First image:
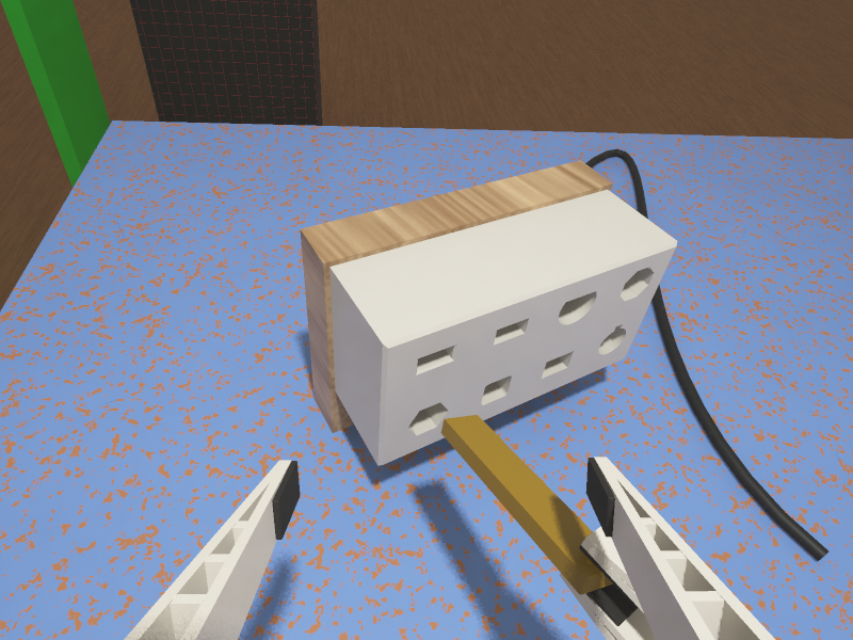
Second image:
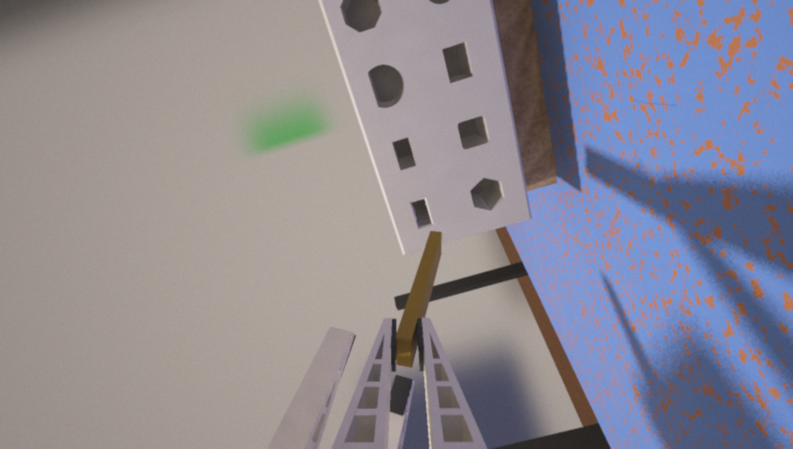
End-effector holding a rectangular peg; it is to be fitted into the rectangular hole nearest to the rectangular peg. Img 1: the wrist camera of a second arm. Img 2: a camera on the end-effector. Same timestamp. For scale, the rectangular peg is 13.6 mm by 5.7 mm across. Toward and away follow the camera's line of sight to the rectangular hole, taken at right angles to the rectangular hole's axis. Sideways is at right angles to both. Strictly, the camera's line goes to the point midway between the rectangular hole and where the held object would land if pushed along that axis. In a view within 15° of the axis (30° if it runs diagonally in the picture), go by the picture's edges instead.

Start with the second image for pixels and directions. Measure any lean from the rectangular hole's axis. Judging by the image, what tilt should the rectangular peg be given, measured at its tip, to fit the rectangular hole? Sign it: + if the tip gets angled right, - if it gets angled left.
-17°
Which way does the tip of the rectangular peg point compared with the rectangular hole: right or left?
Right
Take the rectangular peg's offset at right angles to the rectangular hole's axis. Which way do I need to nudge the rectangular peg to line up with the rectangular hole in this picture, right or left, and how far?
Left, 3 mm
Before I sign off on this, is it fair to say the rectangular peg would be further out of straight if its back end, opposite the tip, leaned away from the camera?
Yes
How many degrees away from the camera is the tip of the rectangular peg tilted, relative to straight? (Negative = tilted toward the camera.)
-3°
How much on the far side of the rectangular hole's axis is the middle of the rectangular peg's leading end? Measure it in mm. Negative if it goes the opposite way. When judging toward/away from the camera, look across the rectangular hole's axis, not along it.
6
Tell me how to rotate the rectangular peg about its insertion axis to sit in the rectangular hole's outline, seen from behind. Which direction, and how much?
Counterclockwise, 16 degrees
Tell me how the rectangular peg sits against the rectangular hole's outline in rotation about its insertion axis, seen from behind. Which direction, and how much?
Clockwise, 16 degrees
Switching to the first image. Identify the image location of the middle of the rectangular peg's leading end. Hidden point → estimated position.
(458, 422)
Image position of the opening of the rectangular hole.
(436, 359)
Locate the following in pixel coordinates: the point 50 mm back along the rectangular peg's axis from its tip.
(547, 519)
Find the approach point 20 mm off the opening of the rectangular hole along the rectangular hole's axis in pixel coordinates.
(464, 397)
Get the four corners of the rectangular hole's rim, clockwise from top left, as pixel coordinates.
(419, 359), (455, 346), (452, 359), (417, 373)
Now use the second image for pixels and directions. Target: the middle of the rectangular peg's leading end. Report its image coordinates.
(436, 242)
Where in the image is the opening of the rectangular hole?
(421, 213)
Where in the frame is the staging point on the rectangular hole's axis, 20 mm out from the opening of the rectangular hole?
(425, 227)
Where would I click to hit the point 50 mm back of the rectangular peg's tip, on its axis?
(416, 309)
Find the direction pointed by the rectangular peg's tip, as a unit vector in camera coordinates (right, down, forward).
[0.24, -0.49, 0.84]
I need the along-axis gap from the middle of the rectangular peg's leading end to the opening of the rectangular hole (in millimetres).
27 mm
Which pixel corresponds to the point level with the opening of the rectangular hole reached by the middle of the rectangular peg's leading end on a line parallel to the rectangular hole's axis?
(430, 222)
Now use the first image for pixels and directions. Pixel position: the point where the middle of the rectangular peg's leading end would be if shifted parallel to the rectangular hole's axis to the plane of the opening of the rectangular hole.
(421, 370)
